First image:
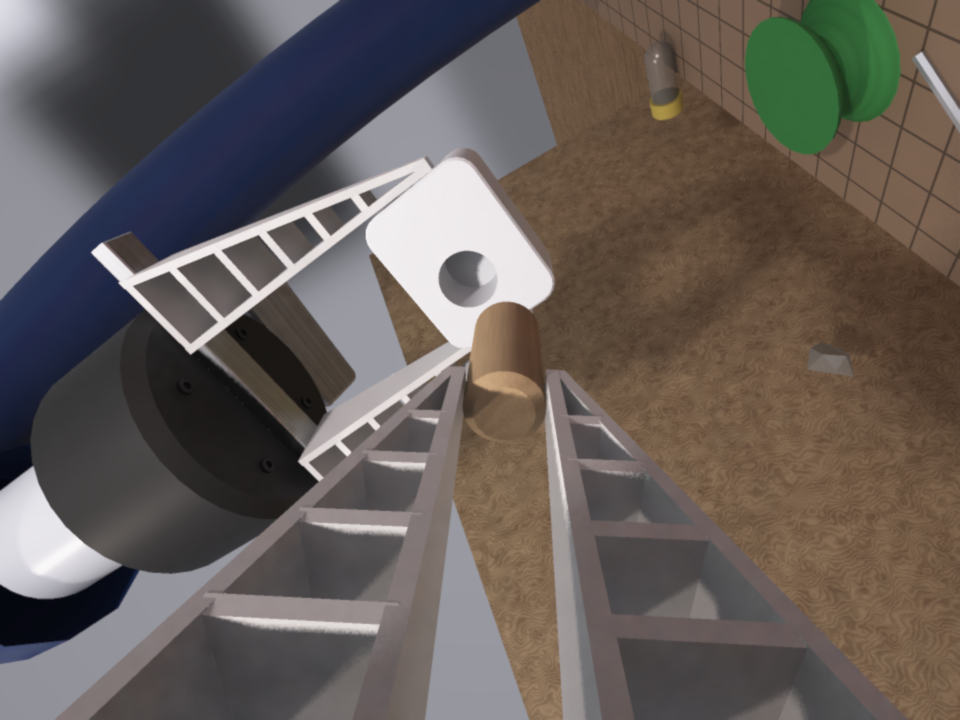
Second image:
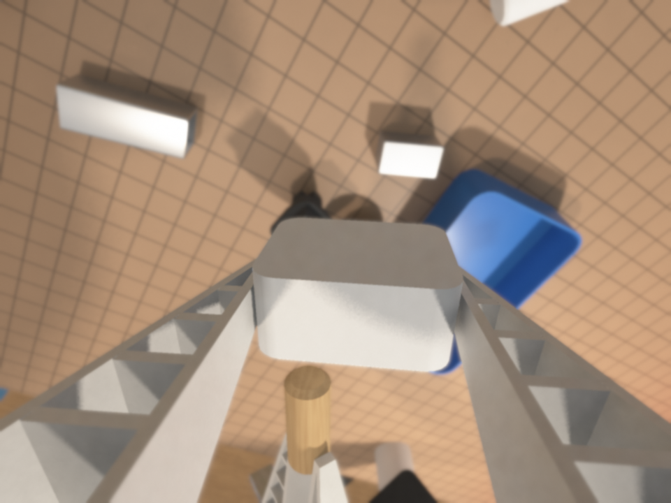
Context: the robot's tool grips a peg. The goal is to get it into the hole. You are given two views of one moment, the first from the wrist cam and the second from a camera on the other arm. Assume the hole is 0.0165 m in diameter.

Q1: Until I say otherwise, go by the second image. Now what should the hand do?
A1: Shift the peg 7.9 mm right and 8.3 mm closer to the camera. Then guide it straight in.
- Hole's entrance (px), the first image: x=467, y=279
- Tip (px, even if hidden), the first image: x=506, y=328
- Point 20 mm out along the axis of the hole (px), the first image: x=461, y=306
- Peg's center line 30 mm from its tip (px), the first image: x=504, y=392
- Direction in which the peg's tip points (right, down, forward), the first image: [0.06, -0.45, 0.89]
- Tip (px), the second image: x=307, y=377
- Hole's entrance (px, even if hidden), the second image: x=334, y=323
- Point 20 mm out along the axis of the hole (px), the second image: x=333, y=380
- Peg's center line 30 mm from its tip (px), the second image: x=308, y=443
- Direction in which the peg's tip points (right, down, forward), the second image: [0.02, -0.90, -0.43]
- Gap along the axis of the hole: 26.4 mm
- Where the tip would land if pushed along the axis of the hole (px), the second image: x=306, y=306
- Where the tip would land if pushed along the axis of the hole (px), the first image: x=508, y=290
